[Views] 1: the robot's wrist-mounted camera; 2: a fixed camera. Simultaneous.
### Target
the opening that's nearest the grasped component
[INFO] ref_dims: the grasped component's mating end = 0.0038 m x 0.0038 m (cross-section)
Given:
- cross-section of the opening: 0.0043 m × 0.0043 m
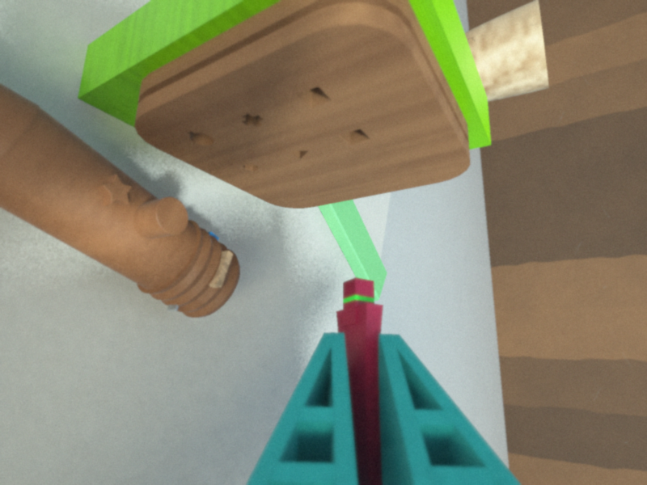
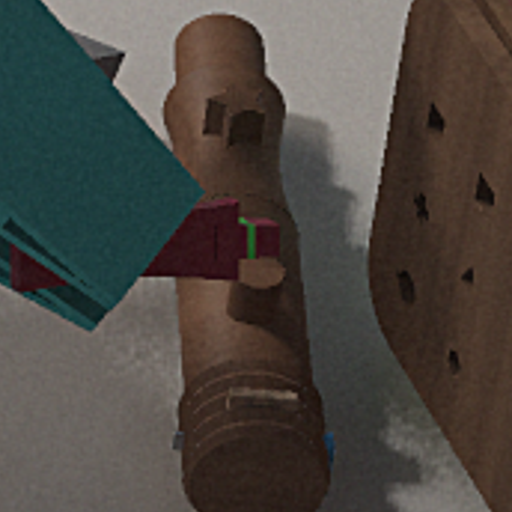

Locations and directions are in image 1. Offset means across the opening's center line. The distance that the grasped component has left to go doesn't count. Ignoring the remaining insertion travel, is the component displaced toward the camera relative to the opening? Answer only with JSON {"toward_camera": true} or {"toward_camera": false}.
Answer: {"toward_camera": false}

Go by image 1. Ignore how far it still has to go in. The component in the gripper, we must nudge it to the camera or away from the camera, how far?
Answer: To the camera, 1.1 mm.

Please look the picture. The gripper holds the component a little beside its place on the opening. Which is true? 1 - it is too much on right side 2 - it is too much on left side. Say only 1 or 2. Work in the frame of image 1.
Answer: 1

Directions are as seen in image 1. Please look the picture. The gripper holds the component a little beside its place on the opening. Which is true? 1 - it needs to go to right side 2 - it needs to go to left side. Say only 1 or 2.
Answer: 2

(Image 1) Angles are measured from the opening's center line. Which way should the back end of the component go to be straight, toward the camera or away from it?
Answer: Away from the camera, by 6°.

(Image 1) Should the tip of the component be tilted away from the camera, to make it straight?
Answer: No
